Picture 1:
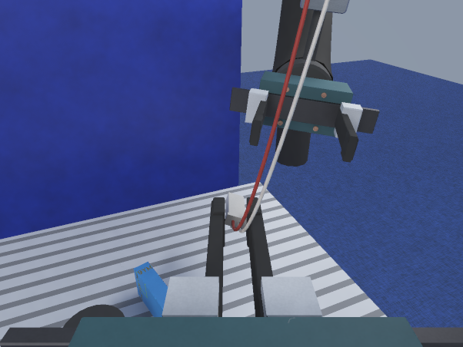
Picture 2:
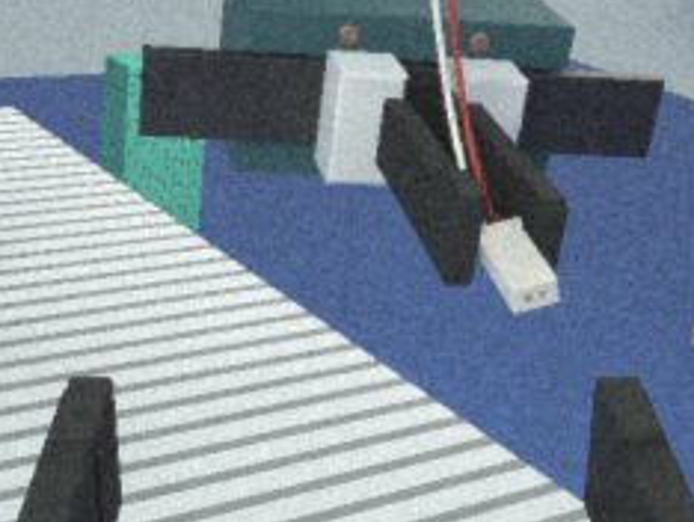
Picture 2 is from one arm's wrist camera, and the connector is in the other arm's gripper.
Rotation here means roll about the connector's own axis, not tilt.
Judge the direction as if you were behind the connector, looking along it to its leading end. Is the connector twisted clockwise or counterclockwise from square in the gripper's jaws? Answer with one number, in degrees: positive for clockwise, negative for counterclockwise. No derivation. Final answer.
18
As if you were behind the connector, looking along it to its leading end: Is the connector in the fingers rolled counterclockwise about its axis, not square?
no
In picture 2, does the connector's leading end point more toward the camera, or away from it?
toward
